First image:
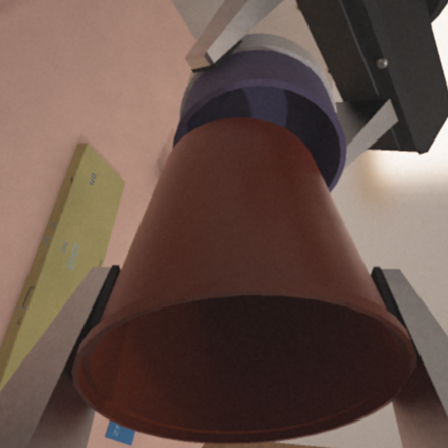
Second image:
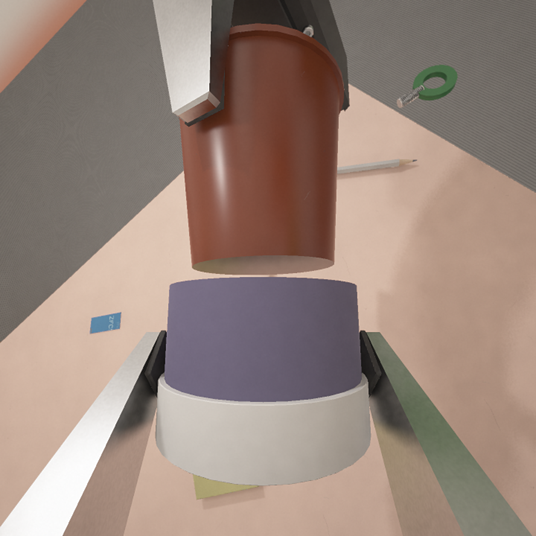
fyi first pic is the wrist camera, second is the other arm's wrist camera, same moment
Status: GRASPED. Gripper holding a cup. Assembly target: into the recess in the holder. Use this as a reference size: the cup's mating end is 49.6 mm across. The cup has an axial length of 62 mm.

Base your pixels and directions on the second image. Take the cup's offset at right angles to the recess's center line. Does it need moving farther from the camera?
No.
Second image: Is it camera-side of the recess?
No.
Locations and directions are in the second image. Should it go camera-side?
Yes.
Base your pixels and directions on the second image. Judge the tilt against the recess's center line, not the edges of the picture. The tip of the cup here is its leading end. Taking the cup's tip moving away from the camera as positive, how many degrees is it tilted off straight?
2°
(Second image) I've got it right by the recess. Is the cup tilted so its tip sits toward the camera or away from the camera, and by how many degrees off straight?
Tip away from the camera, 2°
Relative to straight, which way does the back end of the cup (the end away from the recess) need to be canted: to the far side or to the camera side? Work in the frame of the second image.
Far side
